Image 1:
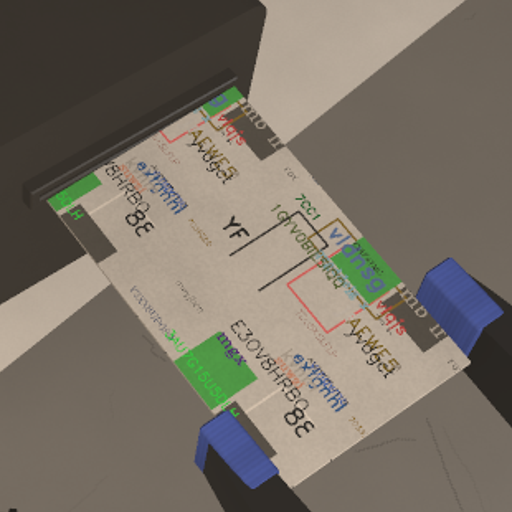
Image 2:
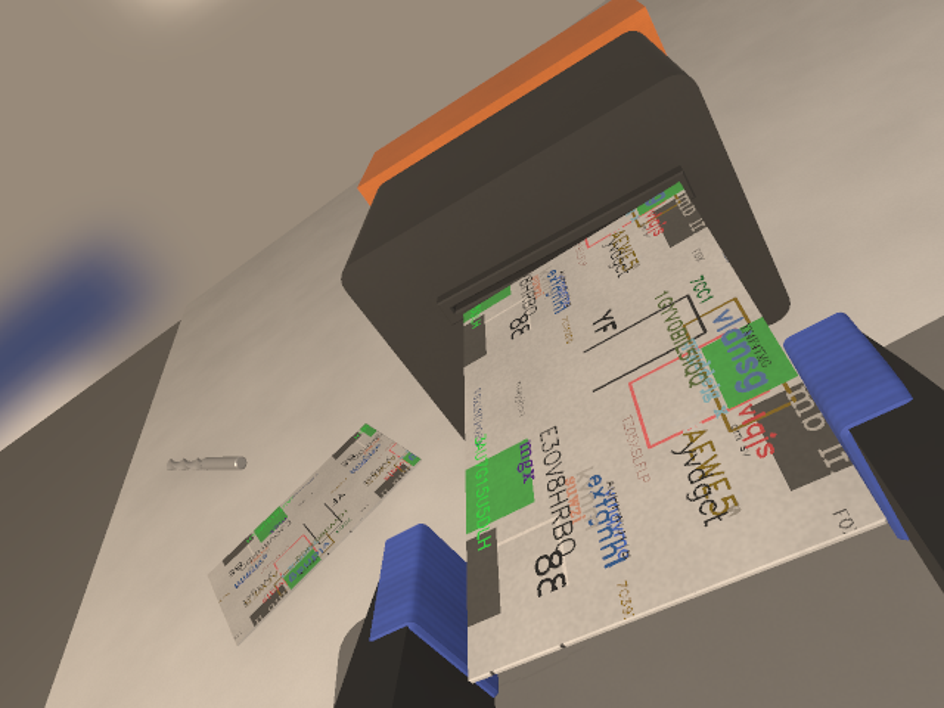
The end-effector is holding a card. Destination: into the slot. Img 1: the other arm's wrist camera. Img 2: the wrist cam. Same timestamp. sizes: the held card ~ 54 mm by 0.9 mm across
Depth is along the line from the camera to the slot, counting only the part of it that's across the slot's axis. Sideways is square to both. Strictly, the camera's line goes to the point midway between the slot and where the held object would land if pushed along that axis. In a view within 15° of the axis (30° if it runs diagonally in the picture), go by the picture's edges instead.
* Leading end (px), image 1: (142, 142)
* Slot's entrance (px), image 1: (136, 143)
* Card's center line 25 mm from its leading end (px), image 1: (206, 221)
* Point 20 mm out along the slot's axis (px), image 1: (189, 201)
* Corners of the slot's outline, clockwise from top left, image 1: (44, 193), (224, 91), (224, 95), (44, 196)
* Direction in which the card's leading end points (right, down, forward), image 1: [-0.58, -0.77, 0.27]
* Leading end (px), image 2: (565, 252)
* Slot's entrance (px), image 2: (559, 254)
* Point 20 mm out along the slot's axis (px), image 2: (567, 297)
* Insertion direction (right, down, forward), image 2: [0.03, -0.54, 0.84]
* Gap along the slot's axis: 0.4 mm
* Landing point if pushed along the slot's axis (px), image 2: (565, 252)
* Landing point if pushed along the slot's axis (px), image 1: (141, 141)
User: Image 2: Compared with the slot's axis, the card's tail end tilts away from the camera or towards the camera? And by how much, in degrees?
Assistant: 5° away
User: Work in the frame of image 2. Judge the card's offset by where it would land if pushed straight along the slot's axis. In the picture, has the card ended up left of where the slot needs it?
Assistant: No
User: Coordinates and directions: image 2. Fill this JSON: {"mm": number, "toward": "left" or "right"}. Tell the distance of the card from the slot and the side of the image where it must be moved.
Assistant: {"mm": 1.3, "toward": "left"}
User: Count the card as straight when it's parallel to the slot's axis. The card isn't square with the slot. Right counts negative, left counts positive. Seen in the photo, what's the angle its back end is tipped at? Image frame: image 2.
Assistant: -2°
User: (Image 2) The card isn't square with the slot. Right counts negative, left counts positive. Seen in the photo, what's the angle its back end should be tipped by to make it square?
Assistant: 2°
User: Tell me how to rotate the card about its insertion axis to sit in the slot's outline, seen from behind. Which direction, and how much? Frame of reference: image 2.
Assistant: Clockwise, 4 degrees
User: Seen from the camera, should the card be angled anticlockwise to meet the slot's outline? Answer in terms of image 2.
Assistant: No
